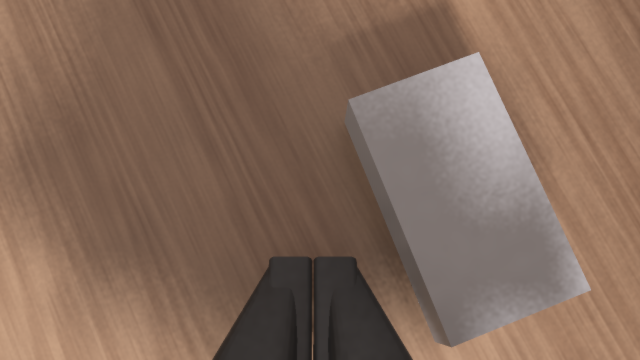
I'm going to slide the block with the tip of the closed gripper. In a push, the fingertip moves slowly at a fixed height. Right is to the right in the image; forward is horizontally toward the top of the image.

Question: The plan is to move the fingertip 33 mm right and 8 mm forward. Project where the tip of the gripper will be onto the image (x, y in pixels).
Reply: (475, 240)

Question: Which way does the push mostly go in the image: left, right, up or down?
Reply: right

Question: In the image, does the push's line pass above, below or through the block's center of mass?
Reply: Below it

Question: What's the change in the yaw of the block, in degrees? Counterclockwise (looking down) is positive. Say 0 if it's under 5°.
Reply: 36
